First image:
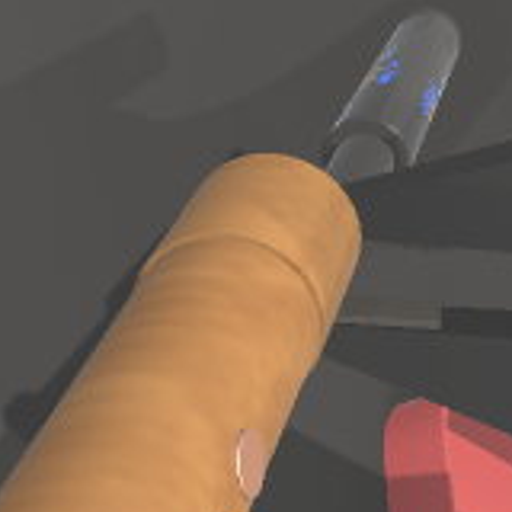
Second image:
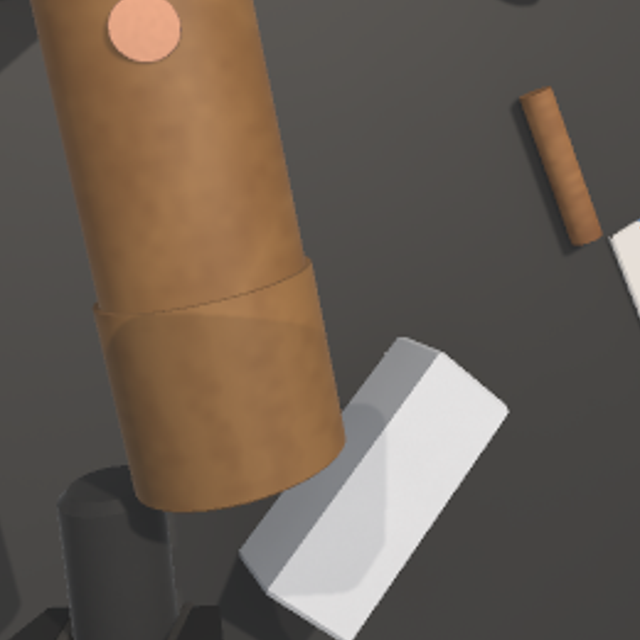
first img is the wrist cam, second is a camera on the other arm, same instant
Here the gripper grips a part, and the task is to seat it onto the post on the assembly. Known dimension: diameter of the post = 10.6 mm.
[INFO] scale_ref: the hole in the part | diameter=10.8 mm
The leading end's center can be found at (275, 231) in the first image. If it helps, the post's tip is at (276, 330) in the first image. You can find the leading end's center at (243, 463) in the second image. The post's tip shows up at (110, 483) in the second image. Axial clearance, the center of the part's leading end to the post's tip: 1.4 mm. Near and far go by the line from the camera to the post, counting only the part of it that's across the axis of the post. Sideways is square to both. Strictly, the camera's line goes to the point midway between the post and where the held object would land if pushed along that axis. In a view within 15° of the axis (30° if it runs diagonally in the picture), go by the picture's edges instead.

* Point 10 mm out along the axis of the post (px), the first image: (256, 369)
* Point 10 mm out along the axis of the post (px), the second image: (99, 393)
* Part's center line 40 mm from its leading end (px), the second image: (163, 86)
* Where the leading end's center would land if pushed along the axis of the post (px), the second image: (244, 475)
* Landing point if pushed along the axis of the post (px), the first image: (277, 227)
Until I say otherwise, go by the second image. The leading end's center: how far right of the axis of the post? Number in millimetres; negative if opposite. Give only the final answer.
13
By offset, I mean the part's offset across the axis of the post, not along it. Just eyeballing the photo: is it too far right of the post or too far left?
It's too far right.
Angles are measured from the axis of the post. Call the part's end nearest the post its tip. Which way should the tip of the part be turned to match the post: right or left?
Left
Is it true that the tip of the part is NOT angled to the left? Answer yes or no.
yes
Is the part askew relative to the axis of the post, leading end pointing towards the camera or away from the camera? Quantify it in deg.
Towards, 3°
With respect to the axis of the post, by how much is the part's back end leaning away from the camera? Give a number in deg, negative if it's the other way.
3
